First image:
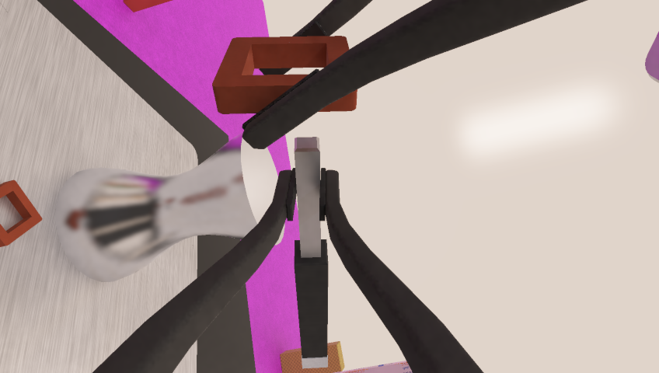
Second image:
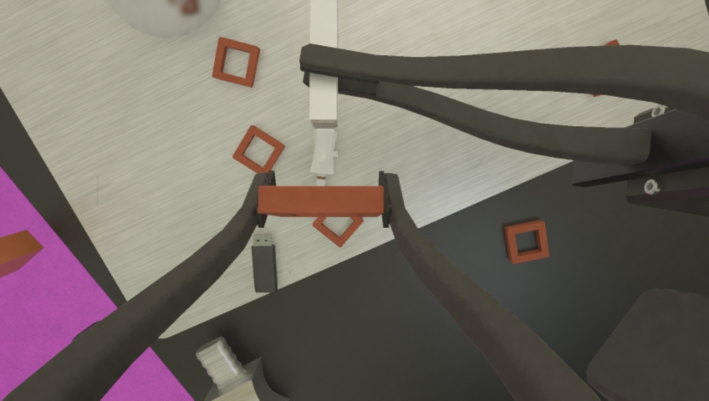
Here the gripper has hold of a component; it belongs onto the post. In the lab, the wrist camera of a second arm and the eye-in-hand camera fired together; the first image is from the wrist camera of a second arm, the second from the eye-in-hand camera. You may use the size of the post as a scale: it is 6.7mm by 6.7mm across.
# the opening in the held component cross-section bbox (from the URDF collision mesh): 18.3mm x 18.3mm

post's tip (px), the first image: (306, 142)
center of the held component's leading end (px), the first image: (289, 83)
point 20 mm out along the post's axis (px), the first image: (304, 69)
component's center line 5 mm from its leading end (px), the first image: (288, 62)
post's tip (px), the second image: (324, 125)
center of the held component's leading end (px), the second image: (325, 192)
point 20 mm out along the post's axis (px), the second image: (323, 203)
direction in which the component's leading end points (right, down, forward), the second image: [0.00, -1.00, 0.08]
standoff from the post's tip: 16.8 mm
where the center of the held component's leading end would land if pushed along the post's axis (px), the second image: (326, 129)
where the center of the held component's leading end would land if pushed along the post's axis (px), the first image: (293, 143)
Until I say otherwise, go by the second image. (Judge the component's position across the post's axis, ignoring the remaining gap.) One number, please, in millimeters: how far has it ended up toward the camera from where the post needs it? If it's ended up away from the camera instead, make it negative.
-3.5 mm
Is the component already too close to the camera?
No
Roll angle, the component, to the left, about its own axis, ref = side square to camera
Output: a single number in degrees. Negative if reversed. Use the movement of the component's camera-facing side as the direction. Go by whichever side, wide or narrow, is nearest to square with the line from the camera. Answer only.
4.6
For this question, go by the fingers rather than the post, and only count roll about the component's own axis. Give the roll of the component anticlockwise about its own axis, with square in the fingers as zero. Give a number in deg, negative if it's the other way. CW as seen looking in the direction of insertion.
1.3
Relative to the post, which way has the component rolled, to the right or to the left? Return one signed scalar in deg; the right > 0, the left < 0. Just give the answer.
0.0
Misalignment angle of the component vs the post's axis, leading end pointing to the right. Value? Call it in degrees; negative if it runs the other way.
-0.1
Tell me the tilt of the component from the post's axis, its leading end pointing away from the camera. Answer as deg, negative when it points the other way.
-0.3
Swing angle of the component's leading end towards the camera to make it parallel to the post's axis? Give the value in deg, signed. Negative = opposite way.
-0.3
